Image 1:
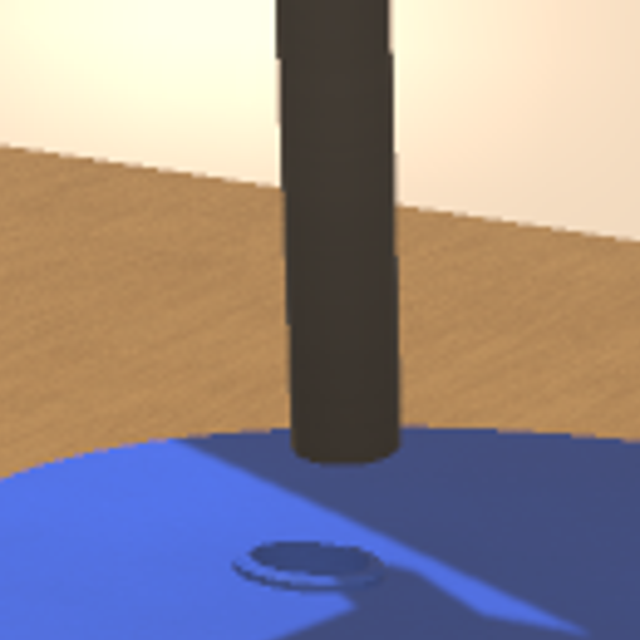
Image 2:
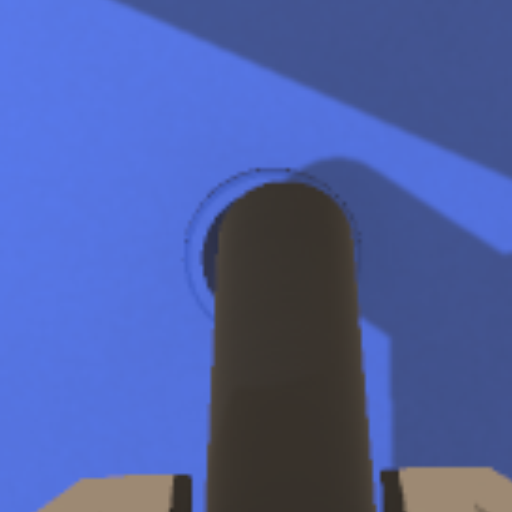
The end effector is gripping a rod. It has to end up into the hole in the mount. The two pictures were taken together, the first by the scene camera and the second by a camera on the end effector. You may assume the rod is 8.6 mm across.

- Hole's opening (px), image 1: x=310, y=558
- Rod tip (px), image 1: x=346, y=443
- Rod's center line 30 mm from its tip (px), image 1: x=335, y=73
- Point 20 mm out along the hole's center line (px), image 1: x=330, y=306
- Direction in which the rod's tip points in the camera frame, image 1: [0.05, 0.90, 0.44]
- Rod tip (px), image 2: x=285, y=243
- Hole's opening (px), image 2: x=272, y=258
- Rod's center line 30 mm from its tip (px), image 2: x=289, y=464
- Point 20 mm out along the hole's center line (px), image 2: x=273, y=326
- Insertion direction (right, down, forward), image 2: [0.01, -0.02, 1.00]
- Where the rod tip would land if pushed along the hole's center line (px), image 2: x=284, y=218
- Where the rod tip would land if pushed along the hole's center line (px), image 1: x=337, y=553
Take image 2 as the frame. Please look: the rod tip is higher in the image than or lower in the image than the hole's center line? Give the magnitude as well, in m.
Higher, 0.0028 m
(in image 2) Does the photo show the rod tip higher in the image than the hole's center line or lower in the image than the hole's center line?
Higher
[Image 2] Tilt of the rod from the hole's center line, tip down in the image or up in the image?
Up
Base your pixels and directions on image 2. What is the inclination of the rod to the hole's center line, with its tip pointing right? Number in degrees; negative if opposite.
0
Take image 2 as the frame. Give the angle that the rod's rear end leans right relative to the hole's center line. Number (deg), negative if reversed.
0
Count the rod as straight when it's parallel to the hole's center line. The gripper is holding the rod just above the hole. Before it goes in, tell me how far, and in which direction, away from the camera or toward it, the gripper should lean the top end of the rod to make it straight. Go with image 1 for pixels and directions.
10 degrees, away from the camera
